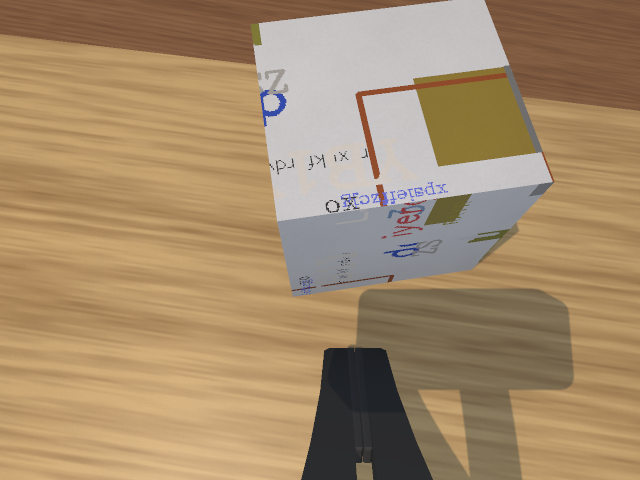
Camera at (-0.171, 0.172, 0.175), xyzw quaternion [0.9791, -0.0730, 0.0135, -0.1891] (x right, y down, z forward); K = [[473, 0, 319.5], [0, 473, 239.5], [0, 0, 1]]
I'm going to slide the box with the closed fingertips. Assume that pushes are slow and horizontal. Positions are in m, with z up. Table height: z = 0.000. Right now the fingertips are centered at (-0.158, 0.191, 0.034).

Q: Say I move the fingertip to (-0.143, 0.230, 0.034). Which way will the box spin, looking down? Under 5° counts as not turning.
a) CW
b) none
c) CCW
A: b

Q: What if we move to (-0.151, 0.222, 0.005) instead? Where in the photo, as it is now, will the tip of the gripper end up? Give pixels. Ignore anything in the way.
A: (351, 277)

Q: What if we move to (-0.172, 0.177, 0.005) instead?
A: (315, 413)
